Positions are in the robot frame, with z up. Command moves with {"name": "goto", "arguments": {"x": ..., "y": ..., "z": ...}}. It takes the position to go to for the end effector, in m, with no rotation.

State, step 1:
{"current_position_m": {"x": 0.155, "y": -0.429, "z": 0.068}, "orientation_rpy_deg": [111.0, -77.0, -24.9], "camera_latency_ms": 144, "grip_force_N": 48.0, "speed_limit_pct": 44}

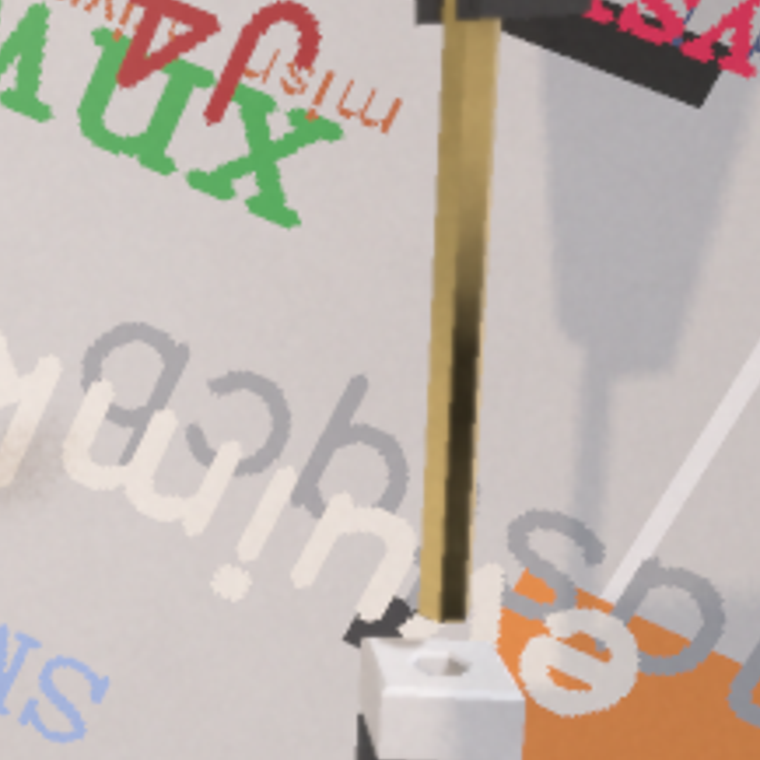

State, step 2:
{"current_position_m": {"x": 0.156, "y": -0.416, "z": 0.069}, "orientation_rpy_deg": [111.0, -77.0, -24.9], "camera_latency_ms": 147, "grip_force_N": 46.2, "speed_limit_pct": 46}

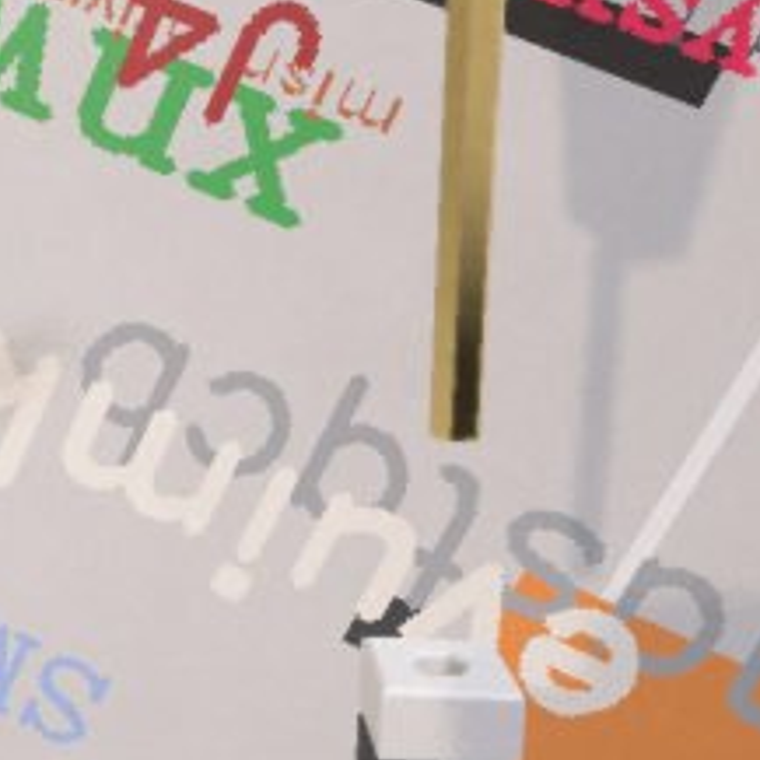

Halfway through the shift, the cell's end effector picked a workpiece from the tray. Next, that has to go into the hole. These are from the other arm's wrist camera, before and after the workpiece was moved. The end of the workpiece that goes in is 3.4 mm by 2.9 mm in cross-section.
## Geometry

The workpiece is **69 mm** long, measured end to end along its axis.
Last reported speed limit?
46%
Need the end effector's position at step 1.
{"x": 0.155, "y": -0.429, "z": 0.068}
